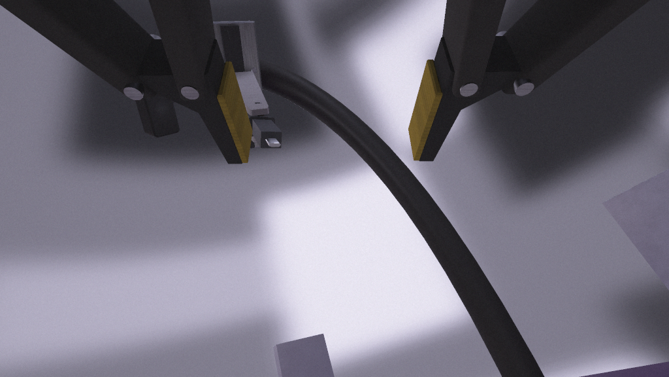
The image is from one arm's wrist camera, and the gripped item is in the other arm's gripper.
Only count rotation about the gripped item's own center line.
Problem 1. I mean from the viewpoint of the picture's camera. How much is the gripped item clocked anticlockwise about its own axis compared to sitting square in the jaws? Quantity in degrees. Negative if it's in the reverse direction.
-9

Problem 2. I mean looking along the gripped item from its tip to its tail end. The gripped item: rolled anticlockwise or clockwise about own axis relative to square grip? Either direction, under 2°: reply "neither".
Clockwise

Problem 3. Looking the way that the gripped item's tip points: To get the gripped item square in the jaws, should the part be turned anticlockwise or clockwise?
Clockwise

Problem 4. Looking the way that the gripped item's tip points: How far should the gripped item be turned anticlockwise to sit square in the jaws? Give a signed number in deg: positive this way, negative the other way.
-9
